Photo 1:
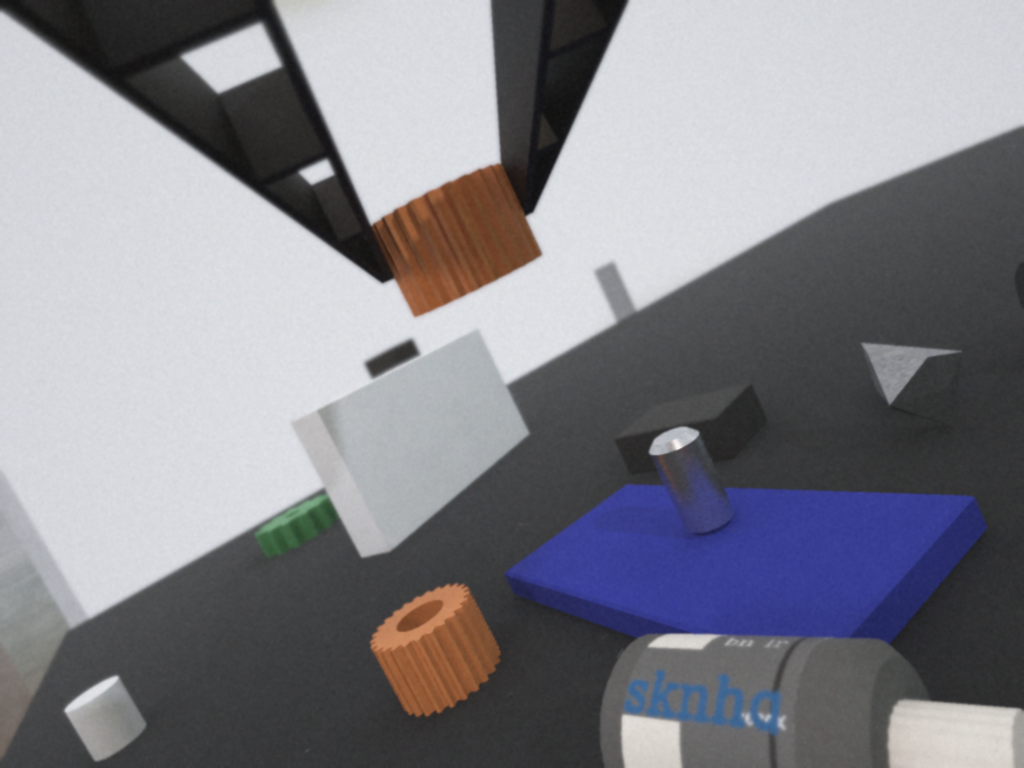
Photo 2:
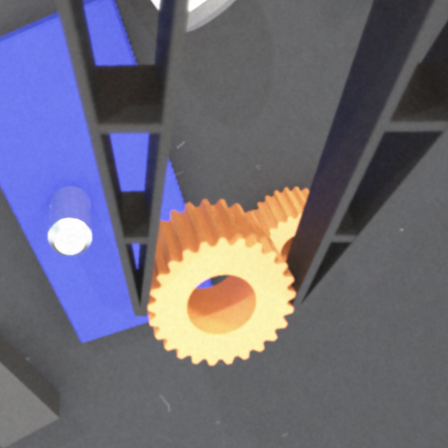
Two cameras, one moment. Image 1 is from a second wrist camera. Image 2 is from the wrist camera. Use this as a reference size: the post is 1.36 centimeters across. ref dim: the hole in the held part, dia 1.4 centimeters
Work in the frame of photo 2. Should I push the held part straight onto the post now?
Not yet. Swing the held part's rear end 4.6 degrees away from the camera, pivoting on its leading end. Move the held part 34 mm left and 22 mm away from the camera. Then guide it straight on.
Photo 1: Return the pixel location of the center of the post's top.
x=670, y=435
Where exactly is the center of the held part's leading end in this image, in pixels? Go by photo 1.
x=478, y=285
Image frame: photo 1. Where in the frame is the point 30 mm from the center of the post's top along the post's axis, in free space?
x=622, y=330
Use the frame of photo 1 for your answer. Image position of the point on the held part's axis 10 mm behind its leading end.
x=456, y=241
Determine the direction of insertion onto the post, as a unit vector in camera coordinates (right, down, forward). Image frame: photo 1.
[0.43, 0.89, 0.11]
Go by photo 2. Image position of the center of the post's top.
x=69, y=241
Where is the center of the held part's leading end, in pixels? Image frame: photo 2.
x=204, y=260
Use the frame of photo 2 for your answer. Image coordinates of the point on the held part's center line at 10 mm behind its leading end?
x=212, y=282
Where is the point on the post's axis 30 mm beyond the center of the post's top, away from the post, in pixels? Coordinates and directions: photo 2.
x=68, y=295
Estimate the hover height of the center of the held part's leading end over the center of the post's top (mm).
54
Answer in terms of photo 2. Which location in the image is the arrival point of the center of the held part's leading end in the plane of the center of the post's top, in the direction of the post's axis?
x=176, y=161
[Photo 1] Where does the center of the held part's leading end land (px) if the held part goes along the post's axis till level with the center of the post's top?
x=590, y=517
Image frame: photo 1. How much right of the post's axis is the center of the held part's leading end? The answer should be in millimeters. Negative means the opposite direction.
-25
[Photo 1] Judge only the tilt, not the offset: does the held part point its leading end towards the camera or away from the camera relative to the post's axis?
Away
